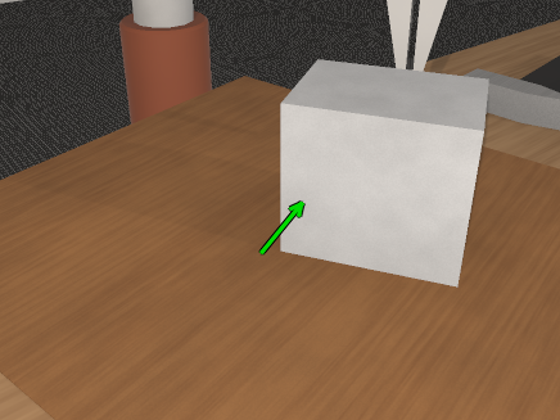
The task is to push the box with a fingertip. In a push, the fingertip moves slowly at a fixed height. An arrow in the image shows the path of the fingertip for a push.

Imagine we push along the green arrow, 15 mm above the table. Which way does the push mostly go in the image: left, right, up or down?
up

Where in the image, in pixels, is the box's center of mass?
[383, 166]

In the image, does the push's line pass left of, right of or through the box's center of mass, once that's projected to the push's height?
Left of it

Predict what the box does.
It slides, and turns clockwise by about 20° (seen from above).
